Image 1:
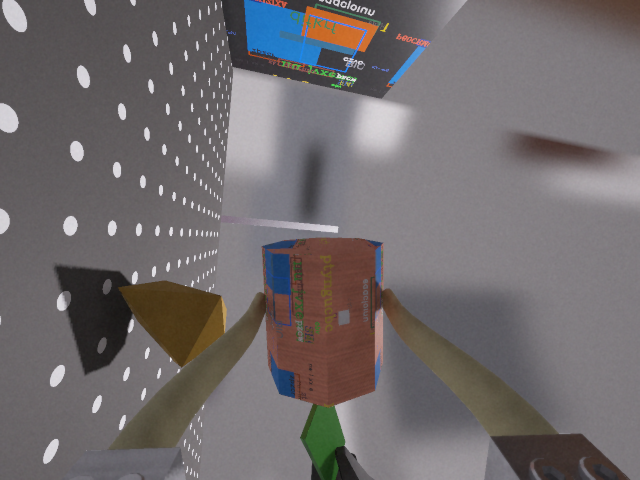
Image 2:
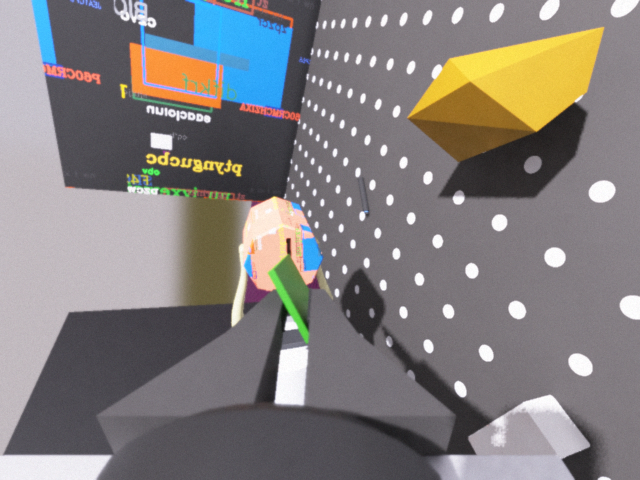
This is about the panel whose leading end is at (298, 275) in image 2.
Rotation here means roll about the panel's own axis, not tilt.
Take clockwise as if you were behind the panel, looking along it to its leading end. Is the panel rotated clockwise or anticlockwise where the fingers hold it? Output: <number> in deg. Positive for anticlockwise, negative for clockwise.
29
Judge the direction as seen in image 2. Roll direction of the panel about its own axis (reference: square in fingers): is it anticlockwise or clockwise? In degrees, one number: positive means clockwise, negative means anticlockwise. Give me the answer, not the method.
-29
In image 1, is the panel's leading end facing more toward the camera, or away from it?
toward
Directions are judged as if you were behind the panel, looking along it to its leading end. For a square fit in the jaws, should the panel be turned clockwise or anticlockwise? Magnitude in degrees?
29° clockwise
